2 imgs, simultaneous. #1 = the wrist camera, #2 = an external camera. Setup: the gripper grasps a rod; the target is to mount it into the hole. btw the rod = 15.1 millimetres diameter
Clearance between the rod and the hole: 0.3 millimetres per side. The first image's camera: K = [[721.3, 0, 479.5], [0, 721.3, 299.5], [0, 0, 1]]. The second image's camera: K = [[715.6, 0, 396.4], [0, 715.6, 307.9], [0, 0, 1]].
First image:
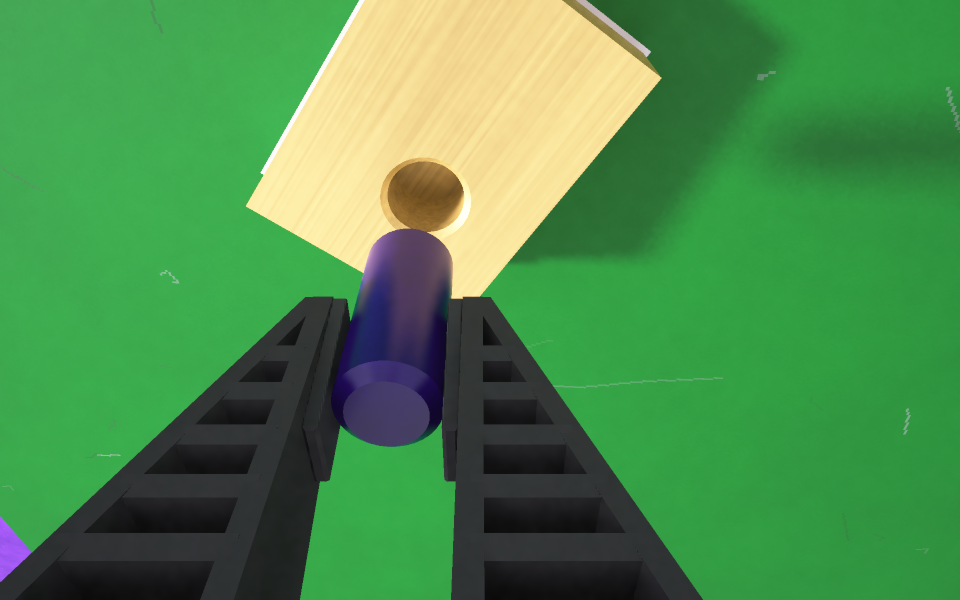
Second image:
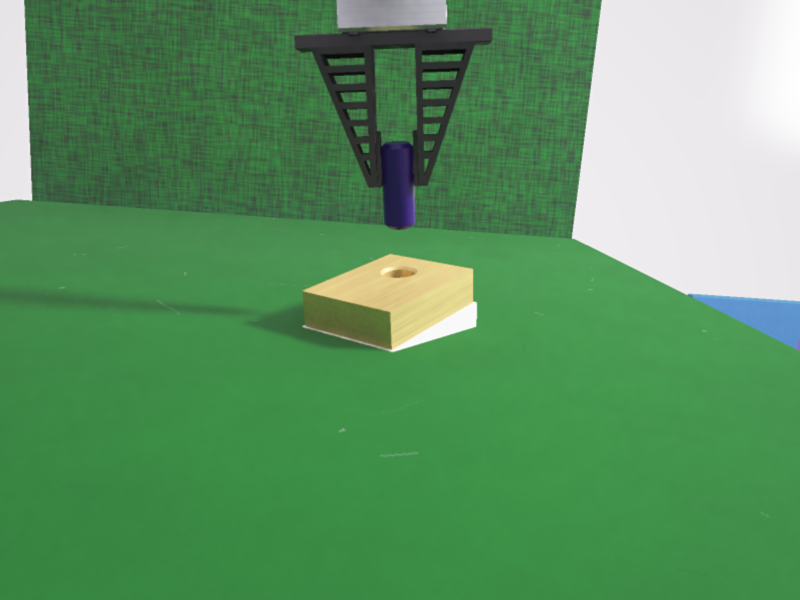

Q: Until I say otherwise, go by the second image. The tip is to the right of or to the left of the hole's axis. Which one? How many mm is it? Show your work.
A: Tip at (399, 226), hole at (399, 271)
Gap along the axis ≈ 22.6 mm
Pushed straight in, it lands at (401, 271)
Its miss has a component of 2.5 px to the right
Scale that way ≈ 2.02 px/mm
Offset = 2.5 / 2.02 = 1.2 mm
So: Right, 1.2 mm

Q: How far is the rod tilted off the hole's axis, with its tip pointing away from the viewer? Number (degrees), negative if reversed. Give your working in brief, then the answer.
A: If it were straight, the rod would be seen about 75° from end-on
It's seen about 75° from end-on
Its tail end leans 75 - 75 = 0°
So: 0

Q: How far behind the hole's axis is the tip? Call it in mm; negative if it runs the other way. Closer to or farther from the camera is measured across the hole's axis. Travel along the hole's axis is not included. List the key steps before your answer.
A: The second image: tip at (399, 226), hole at (399, 271)
The first image: tip at (411, 261), hole at (425, 200)
Let g be the gap along the axis, d the offset away from the second image's camera, and s the offset to the right in the second image
s ≈ 1.3 mm
In the second image it looks 21.8 mm out along the axis: 0.95 g + 0.31 d = 21.8
In the first image it looks 11.0 mm out along the axis: 0.43 g + 0.88 d + 0.19 s = 11.0
Solving: g = 22.6 mm, d = 1.2 mm
So: 1.2
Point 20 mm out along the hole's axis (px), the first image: (418, 248)
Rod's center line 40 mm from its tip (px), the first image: (386, 414)
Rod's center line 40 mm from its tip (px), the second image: (396, 143)
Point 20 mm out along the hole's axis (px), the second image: (397, 232)
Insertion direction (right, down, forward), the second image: [0.04, 0.93, 0.36]
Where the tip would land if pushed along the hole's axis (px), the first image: (419, 206)

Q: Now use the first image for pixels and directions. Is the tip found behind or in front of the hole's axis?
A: Behind
